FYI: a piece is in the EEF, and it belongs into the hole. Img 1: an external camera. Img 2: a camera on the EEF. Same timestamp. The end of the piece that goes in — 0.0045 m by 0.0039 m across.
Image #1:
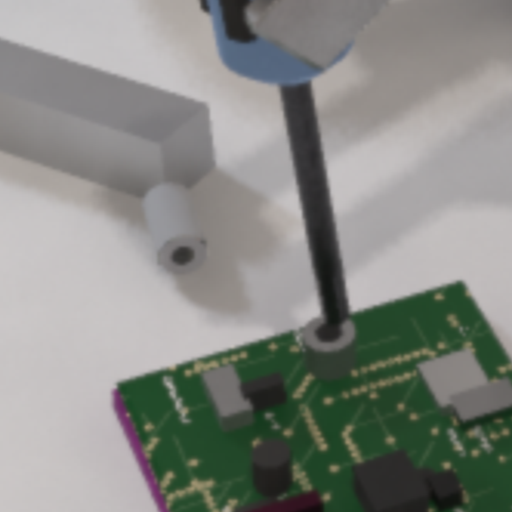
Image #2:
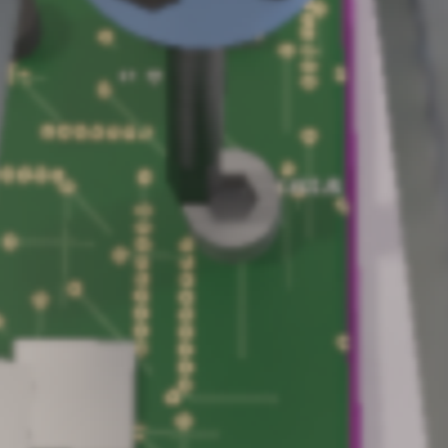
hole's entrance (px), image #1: (328, 332)
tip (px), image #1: (336, 317)
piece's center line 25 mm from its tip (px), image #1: (314, 194)
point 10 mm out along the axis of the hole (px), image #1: (326, 285)
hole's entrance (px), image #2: (231, 197)
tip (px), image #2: (193, 184)
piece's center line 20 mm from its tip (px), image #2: (195, 96)
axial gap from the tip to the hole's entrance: 5.8 mm
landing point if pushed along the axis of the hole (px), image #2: (196, 201)
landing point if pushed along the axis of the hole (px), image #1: (337, 344)

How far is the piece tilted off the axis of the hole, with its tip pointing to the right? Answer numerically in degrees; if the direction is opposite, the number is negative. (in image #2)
-2

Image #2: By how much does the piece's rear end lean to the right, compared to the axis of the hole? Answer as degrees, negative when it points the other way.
2

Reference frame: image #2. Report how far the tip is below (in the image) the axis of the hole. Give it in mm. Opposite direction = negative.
0.3

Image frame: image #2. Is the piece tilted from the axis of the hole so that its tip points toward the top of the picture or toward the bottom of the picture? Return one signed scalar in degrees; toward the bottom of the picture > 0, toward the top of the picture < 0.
5

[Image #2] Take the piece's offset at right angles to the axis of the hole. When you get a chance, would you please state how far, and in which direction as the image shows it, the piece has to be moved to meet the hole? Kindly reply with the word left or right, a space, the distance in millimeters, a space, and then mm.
right 3.0 mm

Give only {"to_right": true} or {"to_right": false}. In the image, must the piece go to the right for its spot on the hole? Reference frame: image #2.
{"to_right": true}

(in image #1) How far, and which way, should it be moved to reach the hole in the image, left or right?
1.3 mm left

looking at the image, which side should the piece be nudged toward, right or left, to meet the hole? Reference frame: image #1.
left
